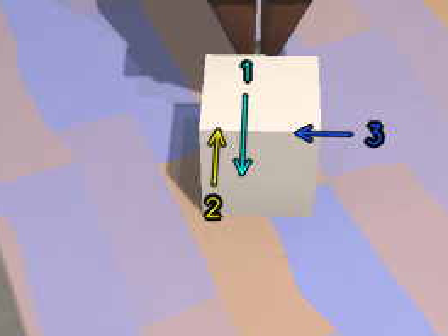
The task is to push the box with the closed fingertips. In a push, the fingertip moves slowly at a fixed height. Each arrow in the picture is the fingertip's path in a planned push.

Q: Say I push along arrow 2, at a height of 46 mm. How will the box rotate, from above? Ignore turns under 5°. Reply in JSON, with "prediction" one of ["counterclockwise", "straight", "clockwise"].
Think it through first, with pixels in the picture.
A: The push goes from [214, 184] to [217, 130].
In the picture, it goes mostly up.
The center of mass is at [259, 136]. Projected to the push's height, it's at [259, 123].
The push's line passes left of the center of mass.
Pushing up, left of the center of mass, turns it clockwise.
Answer: {"prediction": "clockwise"}
